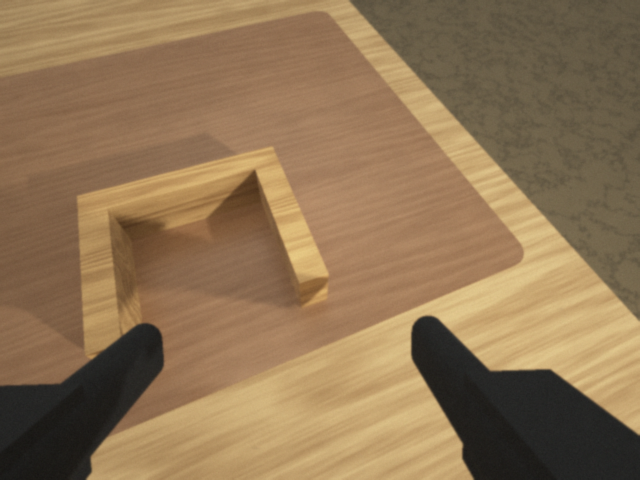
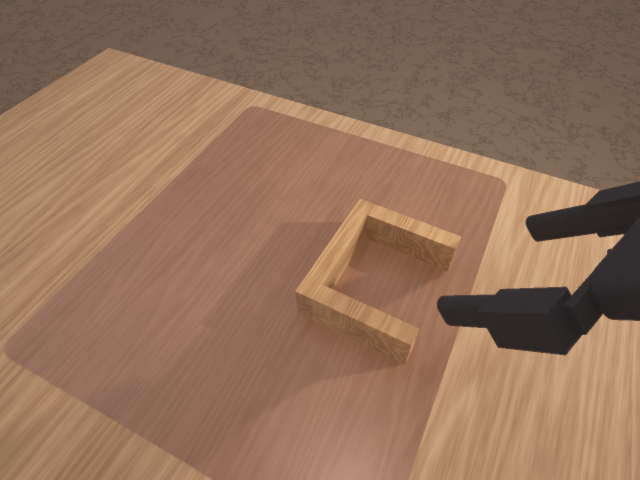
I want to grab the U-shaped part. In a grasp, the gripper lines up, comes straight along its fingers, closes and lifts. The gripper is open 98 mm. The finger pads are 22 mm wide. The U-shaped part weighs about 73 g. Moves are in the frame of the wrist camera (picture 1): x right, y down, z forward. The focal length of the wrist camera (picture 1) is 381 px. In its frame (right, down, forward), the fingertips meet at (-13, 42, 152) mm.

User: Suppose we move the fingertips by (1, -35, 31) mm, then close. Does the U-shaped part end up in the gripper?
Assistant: No.

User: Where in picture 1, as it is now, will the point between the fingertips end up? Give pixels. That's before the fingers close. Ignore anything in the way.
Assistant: (296, 253)

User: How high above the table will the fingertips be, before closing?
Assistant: 36 mm
